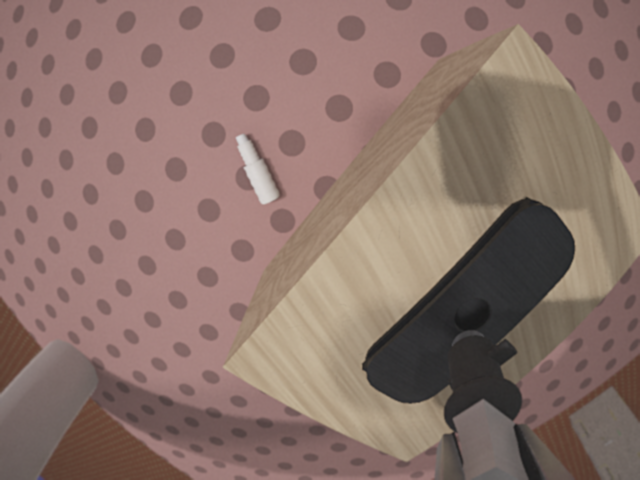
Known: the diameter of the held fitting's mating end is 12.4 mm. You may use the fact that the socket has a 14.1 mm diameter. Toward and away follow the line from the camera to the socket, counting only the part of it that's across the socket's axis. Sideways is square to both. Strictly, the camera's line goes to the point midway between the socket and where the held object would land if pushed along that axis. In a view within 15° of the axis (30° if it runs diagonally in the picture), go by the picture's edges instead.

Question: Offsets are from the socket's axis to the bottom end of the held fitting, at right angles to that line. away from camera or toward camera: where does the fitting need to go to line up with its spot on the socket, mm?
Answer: toward camera, 4.7 mm

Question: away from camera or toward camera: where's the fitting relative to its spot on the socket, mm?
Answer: away from camera, 4.7 mm

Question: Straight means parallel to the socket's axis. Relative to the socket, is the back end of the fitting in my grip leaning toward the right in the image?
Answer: No

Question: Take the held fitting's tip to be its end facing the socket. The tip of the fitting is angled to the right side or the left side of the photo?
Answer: It is angled to the right side.

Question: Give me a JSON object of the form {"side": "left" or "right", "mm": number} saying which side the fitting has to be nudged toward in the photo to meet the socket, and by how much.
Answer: {"side": "right", "mm": 6.2}

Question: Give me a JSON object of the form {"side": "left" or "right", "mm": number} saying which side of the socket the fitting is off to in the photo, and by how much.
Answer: {"side": "left", "mm": 6.2}
